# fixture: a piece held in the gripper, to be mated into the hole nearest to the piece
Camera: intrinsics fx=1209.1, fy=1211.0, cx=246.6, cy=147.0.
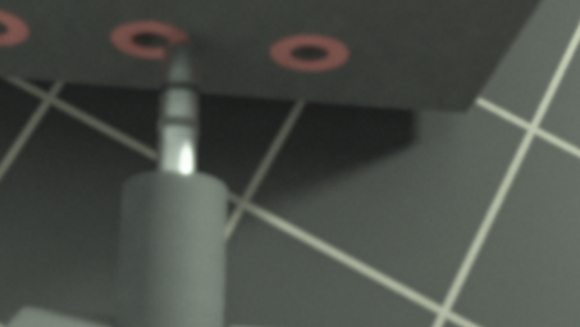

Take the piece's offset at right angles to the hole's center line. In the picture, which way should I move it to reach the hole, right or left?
left

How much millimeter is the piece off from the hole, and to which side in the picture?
3 mm to the right

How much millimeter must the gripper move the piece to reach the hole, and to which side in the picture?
3 mm to the left

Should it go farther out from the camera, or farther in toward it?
Farther out from the camera, 2 mm.
